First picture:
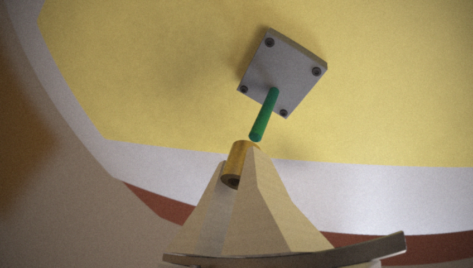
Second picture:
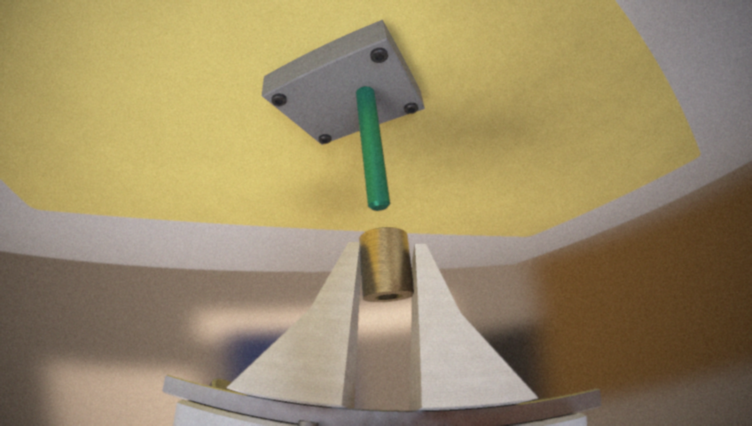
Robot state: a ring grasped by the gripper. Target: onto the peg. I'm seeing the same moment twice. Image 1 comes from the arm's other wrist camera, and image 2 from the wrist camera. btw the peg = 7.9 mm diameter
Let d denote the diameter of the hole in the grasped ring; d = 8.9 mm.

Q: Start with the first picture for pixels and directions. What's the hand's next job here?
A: Swing the ring's tail end 6° left, pivoting on its leading end. Move the ring 1.4 mm right and 0.7 mm farther from the camera. Then push it straight on.
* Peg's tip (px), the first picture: [254, 138]
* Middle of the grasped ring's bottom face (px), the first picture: [246, 149]
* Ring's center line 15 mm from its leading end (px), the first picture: [239, 173]
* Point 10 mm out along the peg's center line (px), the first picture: [248, 151]
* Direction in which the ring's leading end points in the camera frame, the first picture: [0.26, -0.73, 0.63]
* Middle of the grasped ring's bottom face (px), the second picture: [383, 236]
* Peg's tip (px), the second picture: [379, 208]
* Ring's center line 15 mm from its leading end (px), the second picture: [387, 280]
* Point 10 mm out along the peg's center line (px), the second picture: [382, 236]
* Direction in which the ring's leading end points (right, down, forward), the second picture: [-0.08, -0.89, 0.45]
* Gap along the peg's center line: 9.9 mm
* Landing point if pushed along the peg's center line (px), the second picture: [379, 209]
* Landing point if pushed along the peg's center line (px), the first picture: [252, 137]
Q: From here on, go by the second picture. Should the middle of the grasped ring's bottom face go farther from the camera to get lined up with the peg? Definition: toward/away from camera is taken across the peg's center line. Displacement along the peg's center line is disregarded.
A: No
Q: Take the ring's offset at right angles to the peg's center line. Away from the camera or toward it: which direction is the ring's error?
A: Away from the camera.
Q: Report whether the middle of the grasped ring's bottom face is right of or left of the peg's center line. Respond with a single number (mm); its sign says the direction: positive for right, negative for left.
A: 0.1
